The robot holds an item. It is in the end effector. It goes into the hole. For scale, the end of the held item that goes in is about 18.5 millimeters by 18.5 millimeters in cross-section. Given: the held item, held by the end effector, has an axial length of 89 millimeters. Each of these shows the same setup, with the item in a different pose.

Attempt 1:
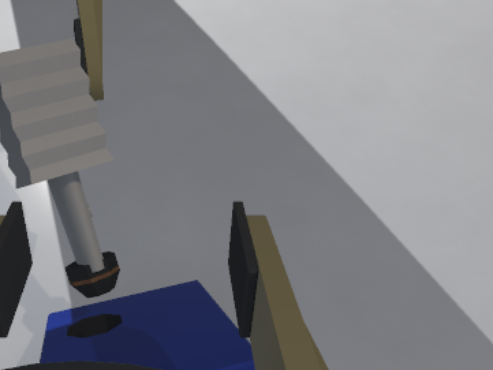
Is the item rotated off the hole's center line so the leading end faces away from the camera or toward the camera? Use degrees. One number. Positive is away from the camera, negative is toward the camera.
-3
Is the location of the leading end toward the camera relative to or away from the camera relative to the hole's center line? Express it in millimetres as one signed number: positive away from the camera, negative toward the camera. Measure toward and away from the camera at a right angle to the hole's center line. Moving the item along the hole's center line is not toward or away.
0
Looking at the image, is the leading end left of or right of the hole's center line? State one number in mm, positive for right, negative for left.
5
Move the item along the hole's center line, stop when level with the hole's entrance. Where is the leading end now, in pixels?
(106, 322)

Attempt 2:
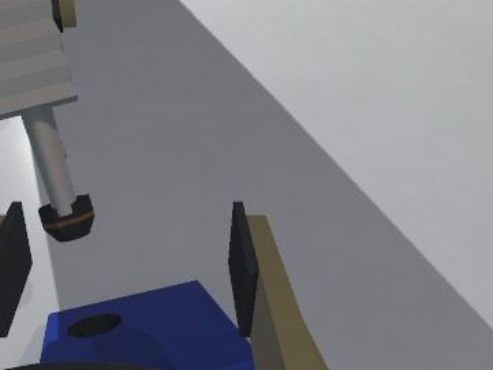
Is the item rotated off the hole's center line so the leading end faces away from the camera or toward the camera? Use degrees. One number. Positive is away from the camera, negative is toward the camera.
2
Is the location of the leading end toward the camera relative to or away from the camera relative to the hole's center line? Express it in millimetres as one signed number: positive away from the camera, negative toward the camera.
-6
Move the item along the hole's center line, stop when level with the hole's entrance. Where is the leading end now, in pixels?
(95, 331)

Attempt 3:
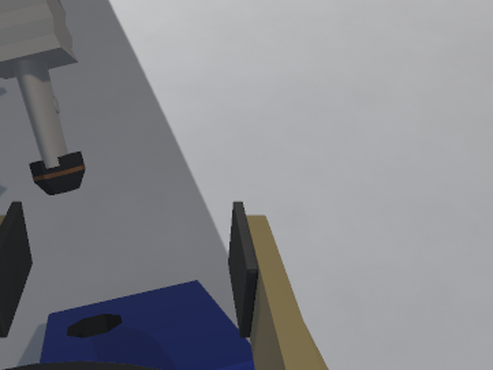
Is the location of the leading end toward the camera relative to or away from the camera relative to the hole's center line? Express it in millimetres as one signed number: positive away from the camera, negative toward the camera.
3
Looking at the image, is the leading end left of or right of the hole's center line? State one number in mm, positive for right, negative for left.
0
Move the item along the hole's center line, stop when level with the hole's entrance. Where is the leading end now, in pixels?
(93, 322)

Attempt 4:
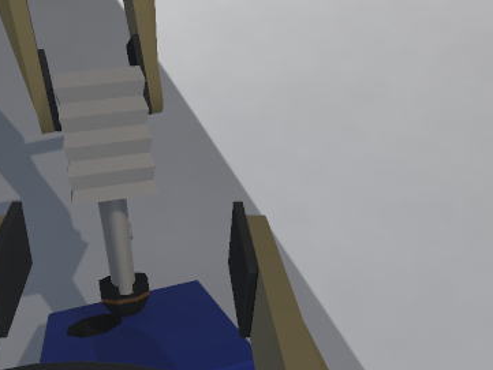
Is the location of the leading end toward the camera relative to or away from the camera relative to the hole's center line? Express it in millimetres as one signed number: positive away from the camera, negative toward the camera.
0
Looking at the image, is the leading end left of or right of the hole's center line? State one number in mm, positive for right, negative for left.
13
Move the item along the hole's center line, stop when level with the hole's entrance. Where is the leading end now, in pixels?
(128, 316)

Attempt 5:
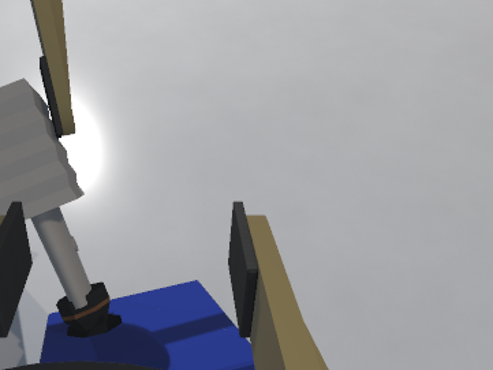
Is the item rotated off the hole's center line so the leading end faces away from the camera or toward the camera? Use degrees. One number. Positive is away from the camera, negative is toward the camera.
-5
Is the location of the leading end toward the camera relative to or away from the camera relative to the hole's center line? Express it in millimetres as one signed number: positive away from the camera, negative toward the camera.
-3
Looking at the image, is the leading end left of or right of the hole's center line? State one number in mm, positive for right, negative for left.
0
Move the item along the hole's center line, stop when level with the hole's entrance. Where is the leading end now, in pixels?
(94, 328)

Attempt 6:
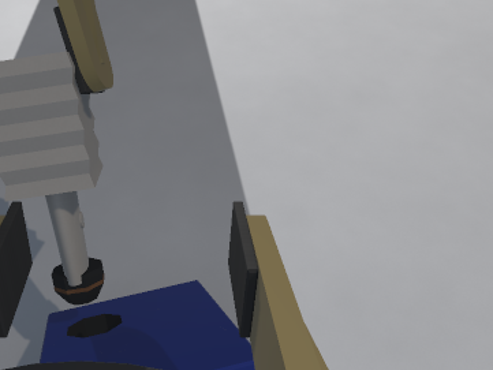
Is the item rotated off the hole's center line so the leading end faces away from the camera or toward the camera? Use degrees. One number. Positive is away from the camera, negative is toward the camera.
7
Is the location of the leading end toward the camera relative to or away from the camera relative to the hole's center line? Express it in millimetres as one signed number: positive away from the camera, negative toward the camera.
3
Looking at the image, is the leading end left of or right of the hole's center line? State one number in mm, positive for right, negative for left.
-2
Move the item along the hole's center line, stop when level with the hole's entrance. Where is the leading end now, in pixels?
(89, 324)

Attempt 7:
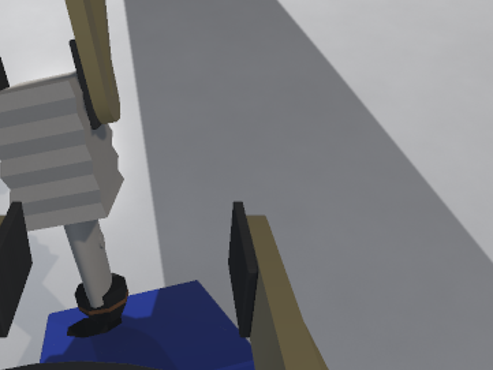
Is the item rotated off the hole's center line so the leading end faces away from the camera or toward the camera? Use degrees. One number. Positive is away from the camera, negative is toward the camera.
10
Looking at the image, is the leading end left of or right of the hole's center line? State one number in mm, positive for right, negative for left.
6
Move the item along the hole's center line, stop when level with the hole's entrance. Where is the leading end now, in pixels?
(109, 322)

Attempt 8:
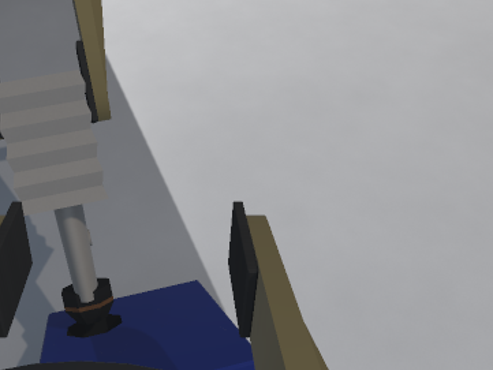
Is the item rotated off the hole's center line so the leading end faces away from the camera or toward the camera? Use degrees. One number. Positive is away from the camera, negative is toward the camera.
0
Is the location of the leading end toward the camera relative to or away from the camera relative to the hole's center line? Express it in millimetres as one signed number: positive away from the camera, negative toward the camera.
0
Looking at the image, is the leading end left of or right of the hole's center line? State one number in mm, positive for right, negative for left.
0
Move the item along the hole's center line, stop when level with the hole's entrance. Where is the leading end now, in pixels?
(94, 325)
